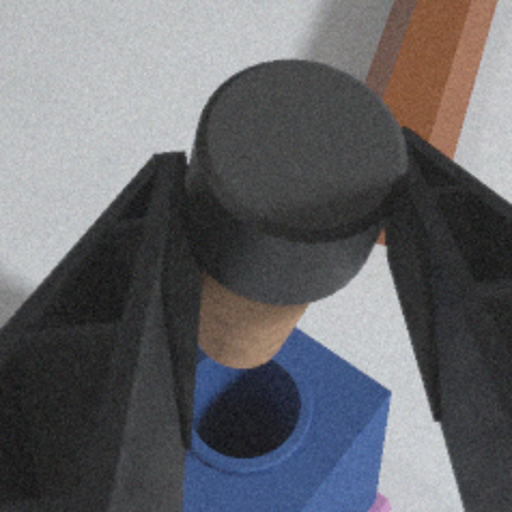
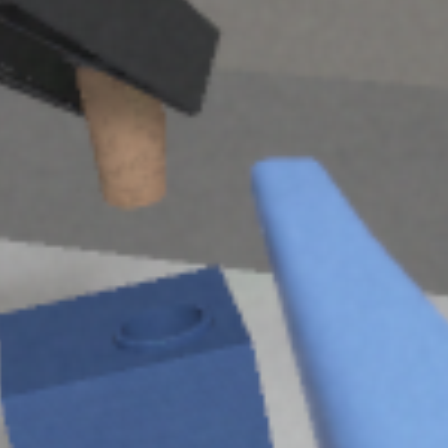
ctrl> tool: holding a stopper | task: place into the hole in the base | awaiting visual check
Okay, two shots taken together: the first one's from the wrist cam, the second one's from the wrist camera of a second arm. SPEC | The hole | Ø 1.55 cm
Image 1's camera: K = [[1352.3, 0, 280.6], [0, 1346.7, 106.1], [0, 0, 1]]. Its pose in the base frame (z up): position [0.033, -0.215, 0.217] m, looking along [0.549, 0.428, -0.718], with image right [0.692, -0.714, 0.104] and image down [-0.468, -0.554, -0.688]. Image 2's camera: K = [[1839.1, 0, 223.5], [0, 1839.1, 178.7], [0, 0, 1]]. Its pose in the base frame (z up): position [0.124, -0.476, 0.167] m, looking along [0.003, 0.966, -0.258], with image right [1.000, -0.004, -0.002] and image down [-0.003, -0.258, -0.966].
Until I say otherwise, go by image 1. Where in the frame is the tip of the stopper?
x=239, y=324

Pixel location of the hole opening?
x=244, y=404

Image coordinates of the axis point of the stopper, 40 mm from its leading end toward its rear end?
x=297, y=162

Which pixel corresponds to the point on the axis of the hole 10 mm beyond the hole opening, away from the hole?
x=242, y=375

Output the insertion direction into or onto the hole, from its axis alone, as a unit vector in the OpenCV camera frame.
[0.01, 0.58, 0.82]

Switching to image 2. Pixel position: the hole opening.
x=162, y=321

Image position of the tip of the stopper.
x=135, y=193

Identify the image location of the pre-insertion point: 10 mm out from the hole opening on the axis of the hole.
x=151, y=271

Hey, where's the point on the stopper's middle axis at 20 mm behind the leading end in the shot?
x=122, y=91

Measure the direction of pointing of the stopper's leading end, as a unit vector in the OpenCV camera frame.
[0.09, 0.90, 0.43]

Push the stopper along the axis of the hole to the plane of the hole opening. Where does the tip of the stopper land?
x=162, y=322

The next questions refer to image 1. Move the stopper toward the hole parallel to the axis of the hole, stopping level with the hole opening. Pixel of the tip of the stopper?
x=245, y=405

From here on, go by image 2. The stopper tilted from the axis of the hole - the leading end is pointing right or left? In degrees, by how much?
left, 4°

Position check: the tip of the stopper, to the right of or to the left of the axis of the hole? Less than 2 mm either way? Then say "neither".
neither

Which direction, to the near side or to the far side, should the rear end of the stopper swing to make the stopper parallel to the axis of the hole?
far side

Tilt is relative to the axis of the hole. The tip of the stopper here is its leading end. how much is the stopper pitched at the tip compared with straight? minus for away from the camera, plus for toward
-9°

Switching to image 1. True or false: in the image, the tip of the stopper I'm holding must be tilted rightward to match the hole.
True

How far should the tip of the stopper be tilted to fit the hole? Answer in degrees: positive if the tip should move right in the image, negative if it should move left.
+10°
